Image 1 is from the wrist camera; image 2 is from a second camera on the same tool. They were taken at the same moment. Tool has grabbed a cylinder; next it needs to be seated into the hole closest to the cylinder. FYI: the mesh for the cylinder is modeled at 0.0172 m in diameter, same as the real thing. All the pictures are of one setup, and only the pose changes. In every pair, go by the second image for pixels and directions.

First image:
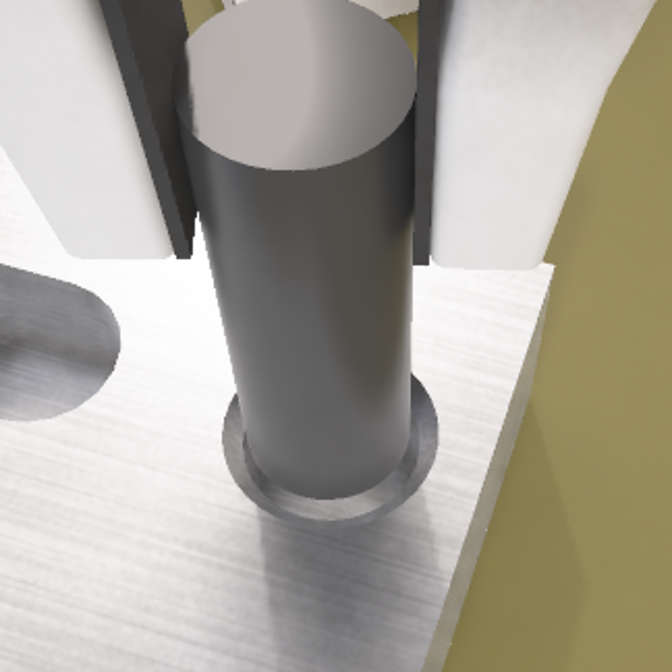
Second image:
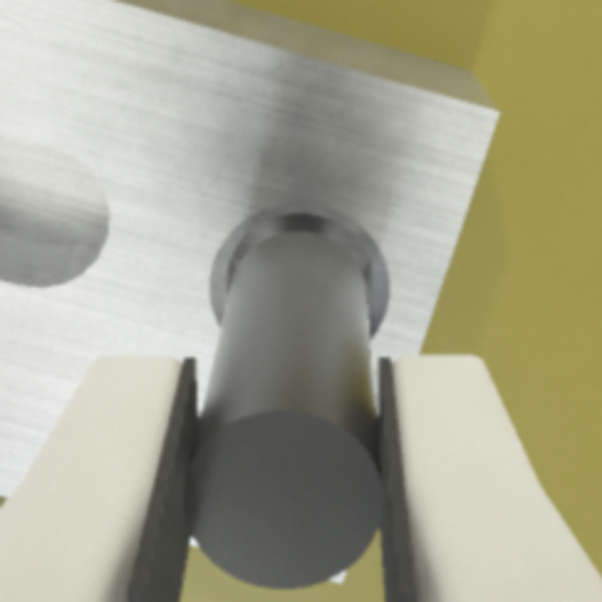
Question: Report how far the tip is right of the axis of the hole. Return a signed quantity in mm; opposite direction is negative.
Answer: -0.1

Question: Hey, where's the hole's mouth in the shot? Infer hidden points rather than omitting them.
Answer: (299, 289)

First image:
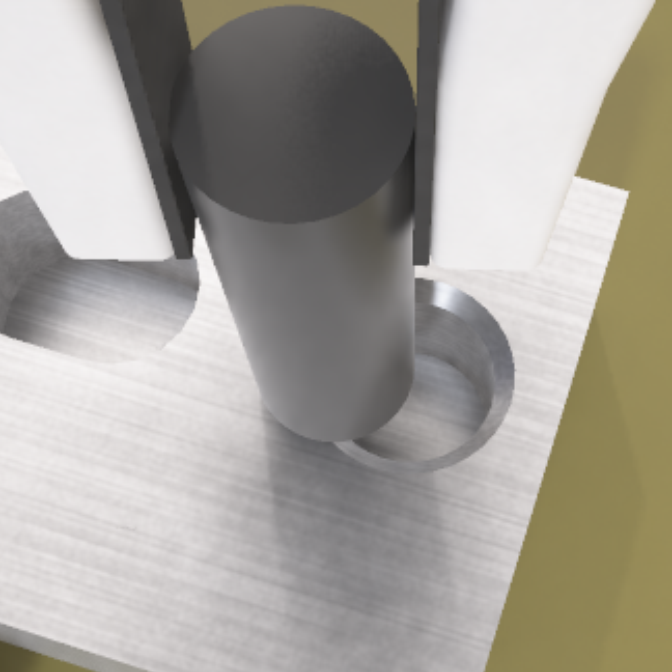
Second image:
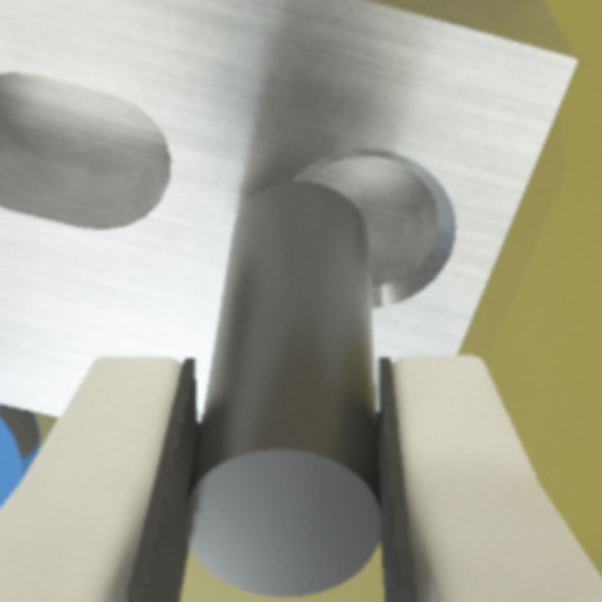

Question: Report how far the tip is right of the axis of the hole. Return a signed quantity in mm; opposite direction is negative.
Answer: -8.1

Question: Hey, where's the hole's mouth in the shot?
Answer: (364, 231)

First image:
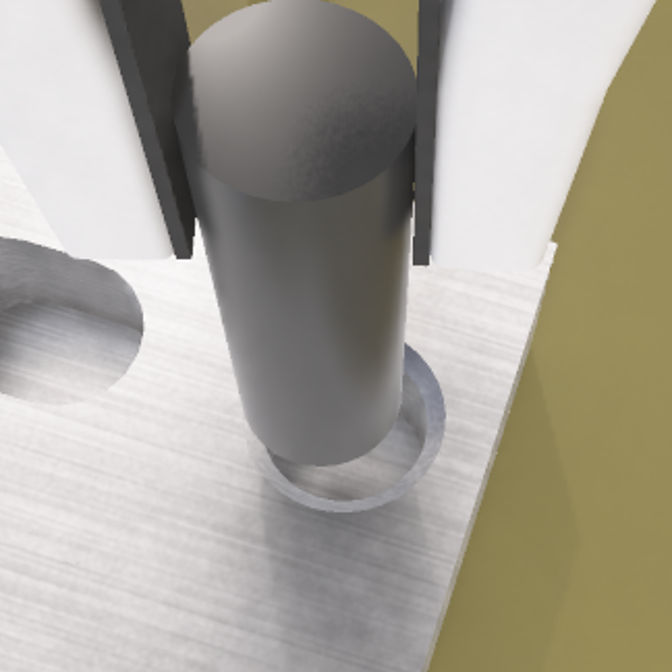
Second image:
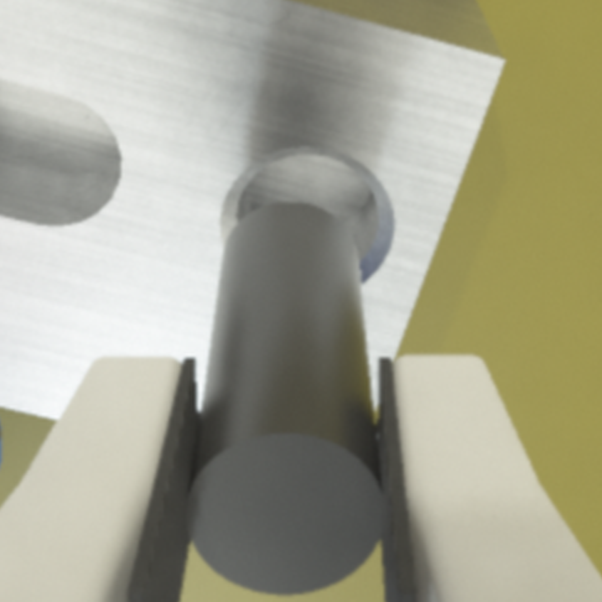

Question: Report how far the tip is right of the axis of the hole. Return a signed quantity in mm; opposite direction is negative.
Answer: -2.1

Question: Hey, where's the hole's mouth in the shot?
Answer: (307, 226)
